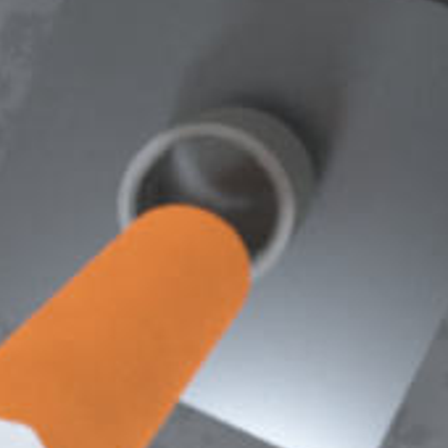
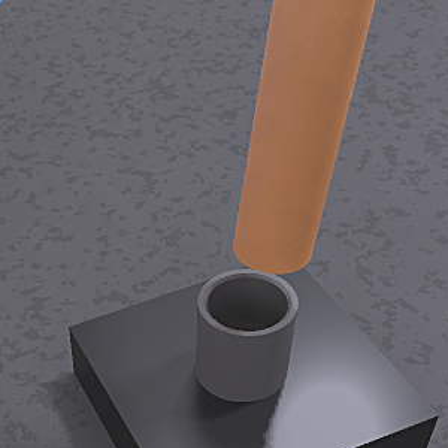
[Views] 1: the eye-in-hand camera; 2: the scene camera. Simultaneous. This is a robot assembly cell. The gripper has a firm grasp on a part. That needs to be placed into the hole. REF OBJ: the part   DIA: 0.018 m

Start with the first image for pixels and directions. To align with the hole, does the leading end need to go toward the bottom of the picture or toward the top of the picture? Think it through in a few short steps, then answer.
Leading end at (181, 271), hole at (203, 209)
Gap along the axis ≈ 12.0 mm
Pushed straight in, it lands at (197, 254)
Its miss has a component of 46.2 px toward the bottom of the picture
Scale that way ≈ 7.09 px/mm
Offset = 46.2 / 7.09 = 6.5 mm
Final answer: Up

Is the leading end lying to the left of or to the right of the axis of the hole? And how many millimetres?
Left, 0.4 mm

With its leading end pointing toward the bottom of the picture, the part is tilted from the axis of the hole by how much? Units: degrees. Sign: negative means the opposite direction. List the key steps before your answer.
Leading end at (181, 271)
50 mm back along its center line: (71, 398)
If it were straight, that would be at (85, 365)
The difference has a component of 35.2 px toward the bottom of the picture
At about 9.25 px/mm, that's 35.2 / 9.25 = 3.8 mm
Its back end leans asin(3.8 / 50) = 4° that way, so its leading end points toward the top of the picture
Final answer: -4

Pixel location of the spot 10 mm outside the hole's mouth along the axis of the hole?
(190, 221)

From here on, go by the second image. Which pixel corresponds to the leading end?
(272, 249)

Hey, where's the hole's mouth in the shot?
(247, 301)

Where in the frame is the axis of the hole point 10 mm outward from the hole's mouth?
(250, 268)

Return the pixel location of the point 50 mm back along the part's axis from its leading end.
(317, 30)

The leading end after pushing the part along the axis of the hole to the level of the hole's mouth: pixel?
(267, 289)
